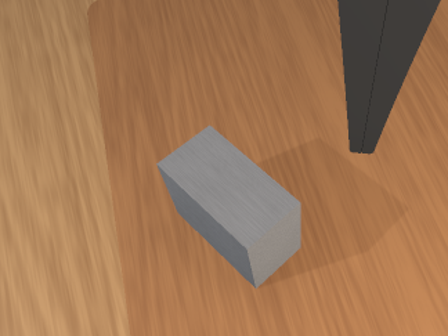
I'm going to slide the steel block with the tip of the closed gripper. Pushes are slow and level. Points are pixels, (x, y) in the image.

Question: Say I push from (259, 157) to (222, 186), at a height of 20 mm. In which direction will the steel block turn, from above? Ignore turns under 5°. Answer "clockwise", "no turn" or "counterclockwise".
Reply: counterclockwise
